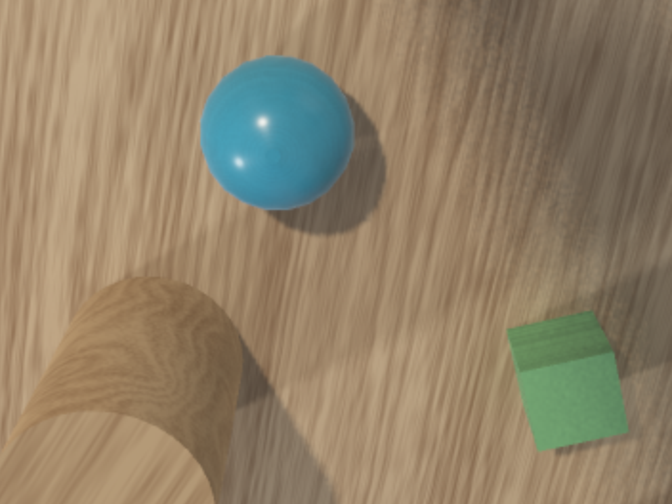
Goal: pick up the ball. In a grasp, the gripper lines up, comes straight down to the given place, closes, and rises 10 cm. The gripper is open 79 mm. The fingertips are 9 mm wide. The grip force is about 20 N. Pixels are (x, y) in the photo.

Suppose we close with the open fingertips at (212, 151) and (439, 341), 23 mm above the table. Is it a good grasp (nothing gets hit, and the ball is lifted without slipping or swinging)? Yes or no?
No
